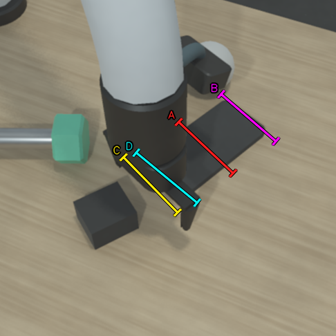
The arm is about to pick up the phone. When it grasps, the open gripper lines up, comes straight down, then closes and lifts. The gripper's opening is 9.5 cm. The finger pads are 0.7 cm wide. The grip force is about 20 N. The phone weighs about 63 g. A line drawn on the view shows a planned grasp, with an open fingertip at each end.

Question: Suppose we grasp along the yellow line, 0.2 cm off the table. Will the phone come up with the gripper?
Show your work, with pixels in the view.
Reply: Open fingertips: (123, 157) and (177, 212)
Way in: clear.
Between the pads: nothing. They close 0.3 cm to the side of it.
Answer: No.
